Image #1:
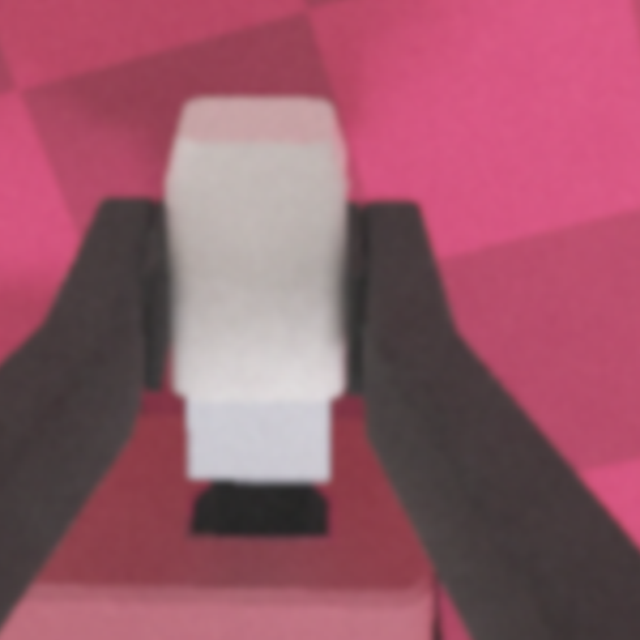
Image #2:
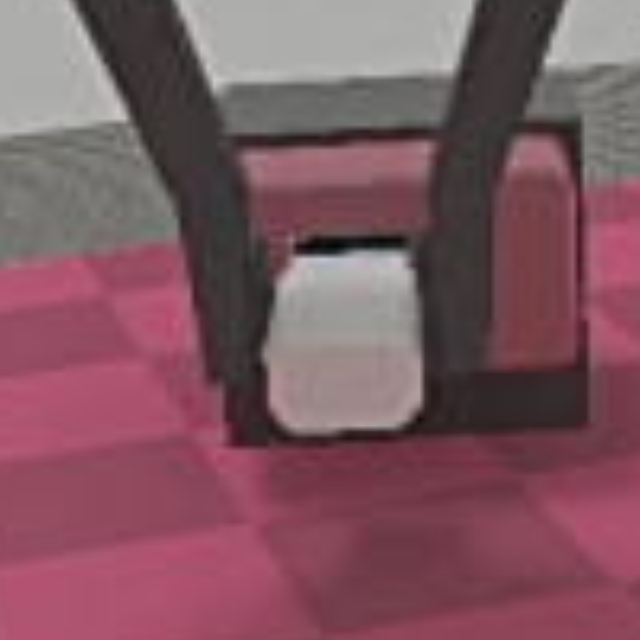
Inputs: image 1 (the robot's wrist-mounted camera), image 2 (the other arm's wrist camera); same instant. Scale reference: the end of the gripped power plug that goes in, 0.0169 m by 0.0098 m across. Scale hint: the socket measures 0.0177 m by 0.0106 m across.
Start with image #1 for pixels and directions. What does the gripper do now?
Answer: It's lined up and straight, so slide it straight in.
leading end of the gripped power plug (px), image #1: [260, 453]
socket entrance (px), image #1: [261, 506]
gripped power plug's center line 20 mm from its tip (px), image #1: [259, 316]
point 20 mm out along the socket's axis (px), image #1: [260, 373]
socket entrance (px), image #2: [352, 268]
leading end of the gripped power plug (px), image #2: [351, 284]
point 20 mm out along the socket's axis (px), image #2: [349, 308]
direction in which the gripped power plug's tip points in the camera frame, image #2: [-0.07, -0.36, 0.93]
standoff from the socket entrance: 8 mm
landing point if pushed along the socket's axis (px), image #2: [352, 269]
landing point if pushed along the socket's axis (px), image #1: [261, 506]
